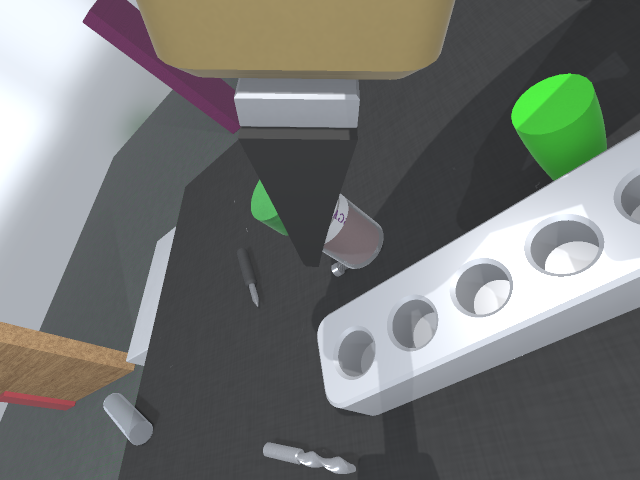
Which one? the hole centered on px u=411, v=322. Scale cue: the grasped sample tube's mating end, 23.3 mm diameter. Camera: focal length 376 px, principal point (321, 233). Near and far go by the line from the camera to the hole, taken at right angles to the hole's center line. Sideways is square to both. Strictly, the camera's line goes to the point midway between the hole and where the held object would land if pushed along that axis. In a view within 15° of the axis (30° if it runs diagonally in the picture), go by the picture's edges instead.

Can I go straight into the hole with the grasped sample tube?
Not yet. Shift the grasped sample tube 17.9 mm down in the image and 12.7 mm closer to the camera. Then push it straight in.
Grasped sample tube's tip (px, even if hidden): (362, 245)
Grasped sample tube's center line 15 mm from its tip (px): (341, 230)
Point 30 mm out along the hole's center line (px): (375, 302)
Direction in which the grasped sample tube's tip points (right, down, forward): [0.66, 0.43, 0.62]
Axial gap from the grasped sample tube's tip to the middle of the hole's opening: 42.8 mm
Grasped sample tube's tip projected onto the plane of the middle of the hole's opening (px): (412, 279)
